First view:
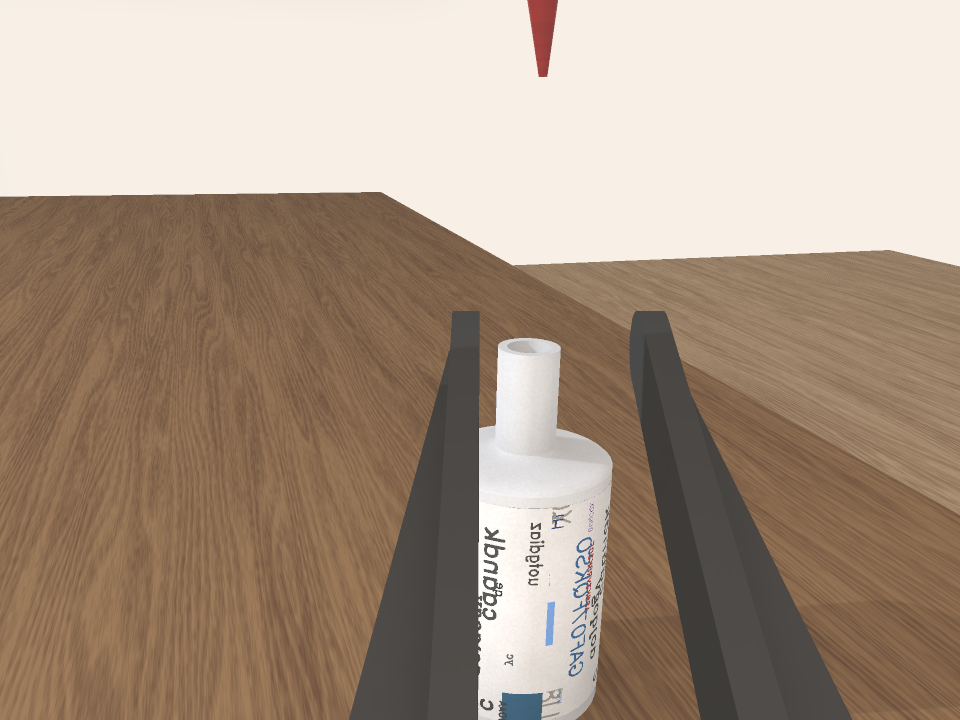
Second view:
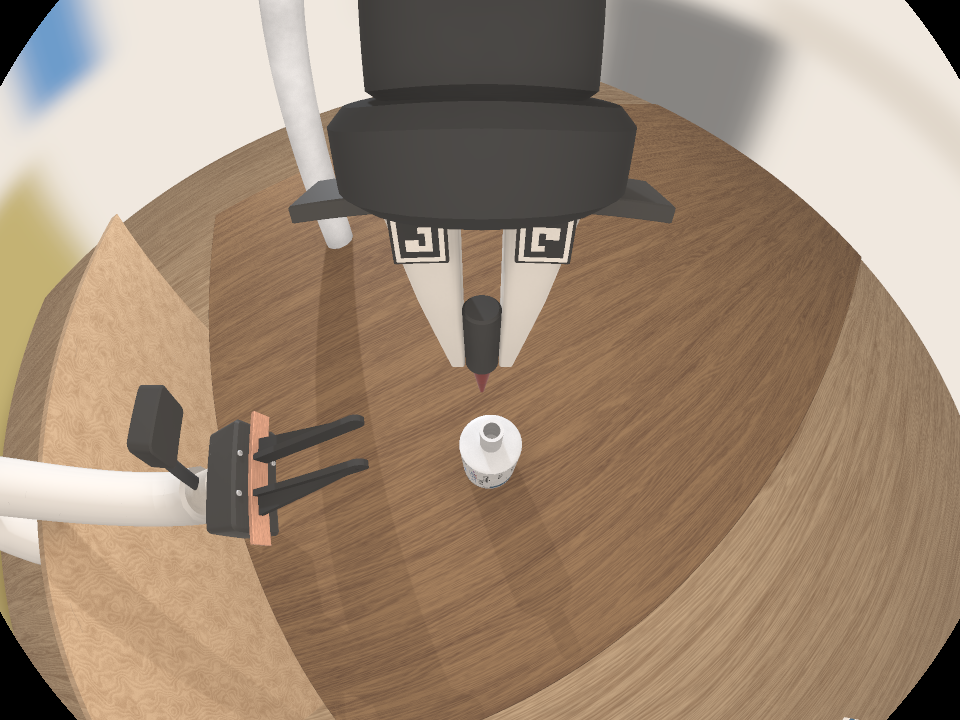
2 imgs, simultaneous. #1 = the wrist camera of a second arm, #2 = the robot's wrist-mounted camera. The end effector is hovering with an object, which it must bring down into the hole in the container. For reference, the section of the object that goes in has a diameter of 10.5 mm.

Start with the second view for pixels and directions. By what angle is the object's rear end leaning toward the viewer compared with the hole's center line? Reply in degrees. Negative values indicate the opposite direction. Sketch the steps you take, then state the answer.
Bottom at (481, 390)
50 mm back along its center line: (481, 330)
If it were straight, that would be at (481, 335)
The difference has a component of 5.1 px away from the viewer
At about 2.11 px/mm, that's 5.1 / 2.11 = 2.4 mm
Its rear end leans asin(2.4 / 50) = 3° that way, so its bottom points toward the viewer
So: -3

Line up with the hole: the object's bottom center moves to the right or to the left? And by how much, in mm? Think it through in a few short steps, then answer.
Bottom at (481, 390), hole at (491, 430)
Gap along the axis ≈ 69.9 mm
Pushed straight in, it lands at (481, 432)
Its miss has a component of 9.7 px to the left
Scale that way ≈ 1.43 px/mm
Offset = 9.7 / 1.43 = 6.8 mm
So: Right, 6.8 mm

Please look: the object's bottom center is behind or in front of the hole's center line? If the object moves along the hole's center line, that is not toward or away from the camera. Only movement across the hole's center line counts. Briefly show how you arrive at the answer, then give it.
The second view: bottom at (481, 390), hole at (491, 430)
The first view: bottom at (543, 76), hole at (529, 346)
Let g be the gap along the axis, d the offset away from the second view's camera, and s the offset to the right in the second view
s ≈ -6.8 mm
In the second view it looks 20.0 mm out along the axis: 0.32 g + 0.95 d + 0.04 s = 20.0
In the first view it looks 65.0 mm out along the axis: 0.96 g + 0.06 d + 0.28 s = 65.0
Solving: g = 69.8 mm, d = -2.2 mm
So: In front
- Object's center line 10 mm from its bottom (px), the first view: (542, 32)
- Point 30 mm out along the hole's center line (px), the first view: (533, 237)
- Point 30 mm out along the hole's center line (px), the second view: (493, 415)
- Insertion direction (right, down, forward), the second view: [0.00, 0.53, 0.85]
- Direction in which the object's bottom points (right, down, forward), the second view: [0.00, 0.57, 0.82]
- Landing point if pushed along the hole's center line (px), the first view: (531, 354)
